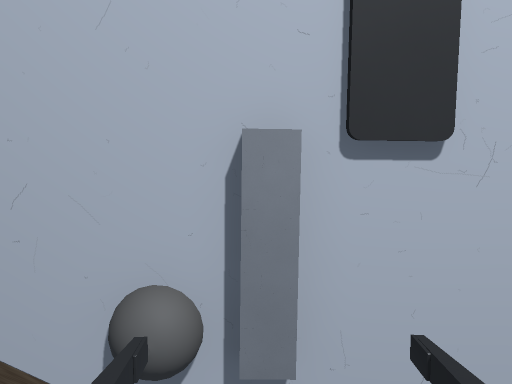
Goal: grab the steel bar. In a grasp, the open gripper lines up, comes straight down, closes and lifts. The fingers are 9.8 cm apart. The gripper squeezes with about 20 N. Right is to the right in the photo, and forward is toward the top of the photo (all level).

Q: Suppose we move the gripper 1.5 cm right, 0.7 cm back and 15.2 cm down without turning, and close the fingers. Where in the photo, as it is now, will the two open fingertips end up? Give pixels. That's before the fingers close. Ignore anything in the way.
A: (219, 261) and (353, 260)

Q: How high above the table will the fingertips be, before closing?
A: 1.1 cm

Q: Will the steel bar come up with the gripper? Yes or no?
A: Yes

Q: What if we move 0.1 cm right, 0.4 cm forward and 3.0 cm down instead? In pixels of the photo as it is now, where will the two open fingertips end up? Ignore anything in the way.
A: (165, 309) and (386, 307)
